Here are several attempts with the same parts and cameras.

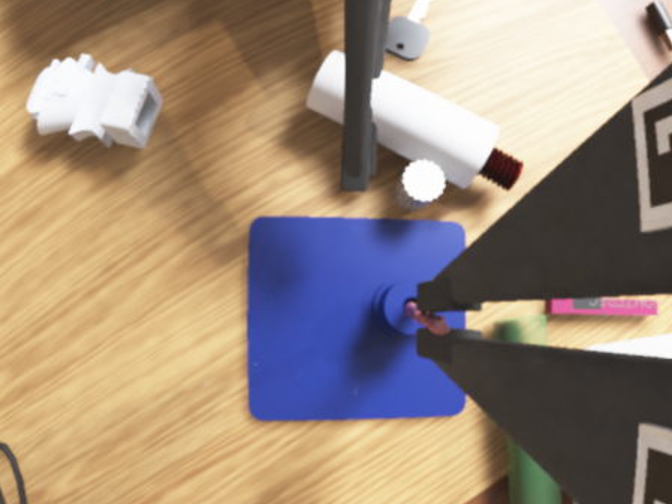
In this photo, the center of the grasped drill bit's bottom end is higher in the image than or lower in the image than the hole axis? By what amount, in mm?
1 mm lower

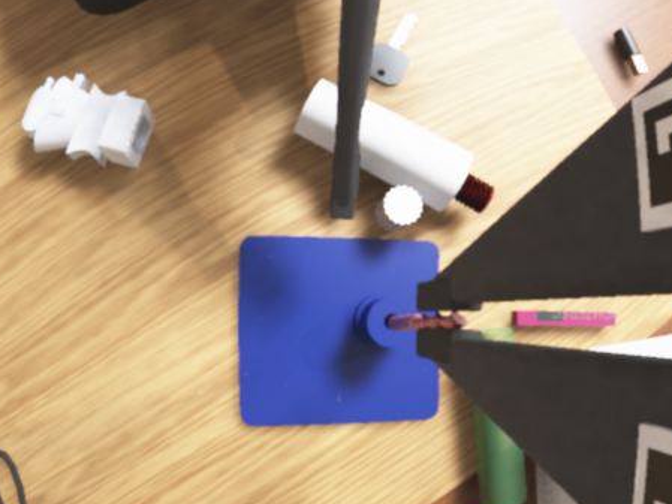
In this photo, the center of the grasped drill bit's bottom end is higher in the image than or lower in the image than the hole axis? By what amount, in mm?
0 mm

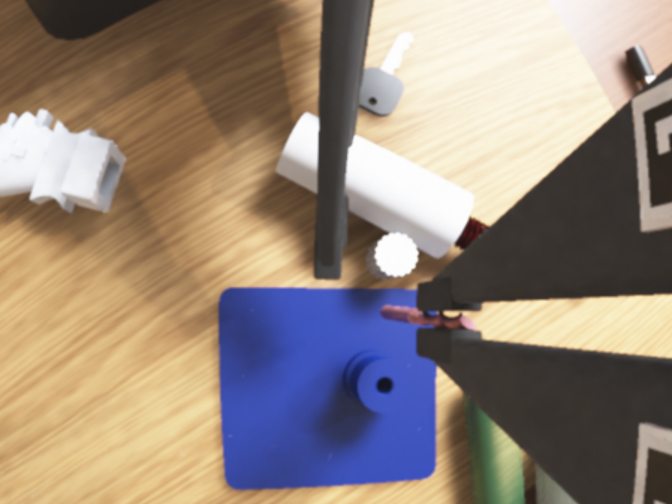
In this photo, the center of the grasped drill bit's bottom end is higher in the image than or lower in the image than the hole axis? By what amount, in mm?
28 mm higher

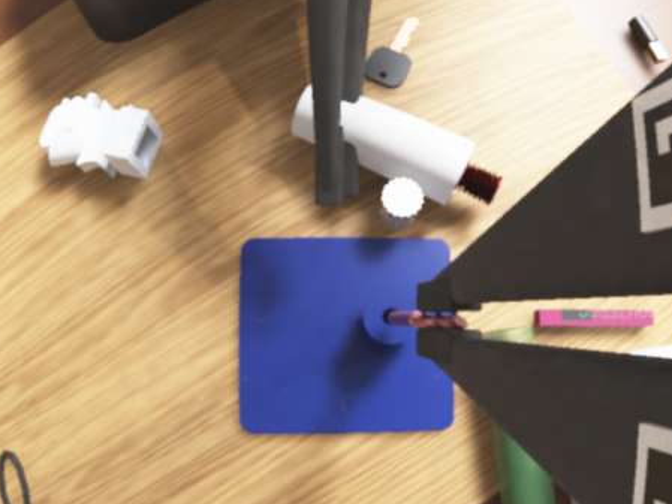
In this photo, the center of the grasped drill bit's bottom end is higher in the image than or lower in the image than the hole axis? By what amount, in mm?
1 mm lower

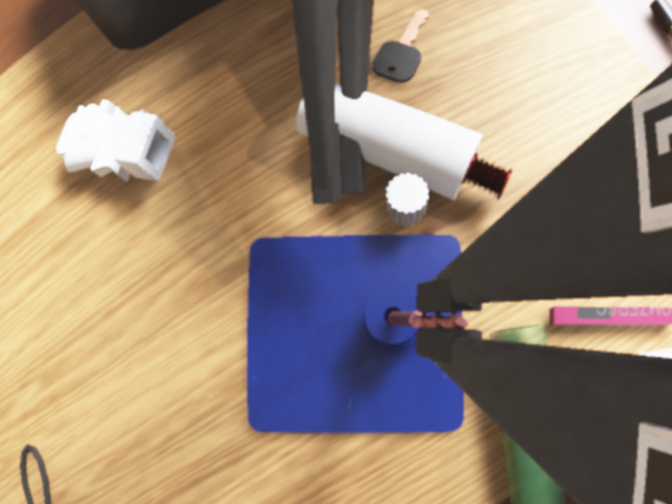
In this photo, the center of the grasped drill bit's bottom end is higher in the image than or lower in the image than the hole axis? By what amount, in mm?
1 mm lower

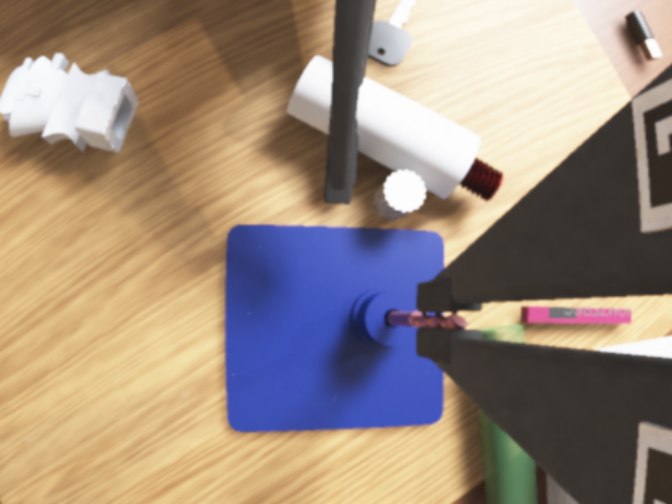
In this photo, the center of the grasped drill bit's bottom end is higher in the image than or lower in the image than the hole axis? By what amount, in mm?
0 mm

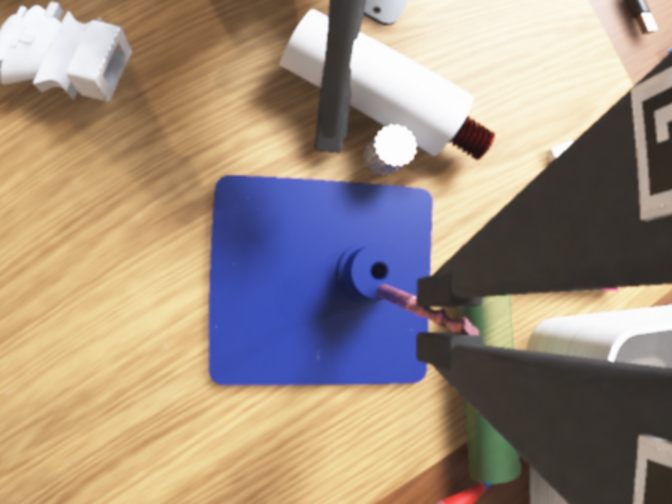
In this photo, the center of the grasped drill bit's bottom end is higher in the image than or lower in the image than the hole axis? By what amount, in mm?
7 mm lower

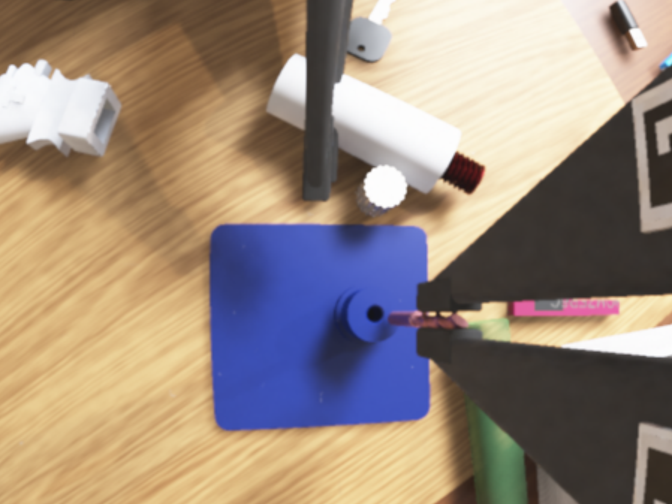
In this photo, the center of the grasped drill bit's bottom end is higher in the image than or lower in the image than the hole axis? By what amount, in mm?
2 mm lower
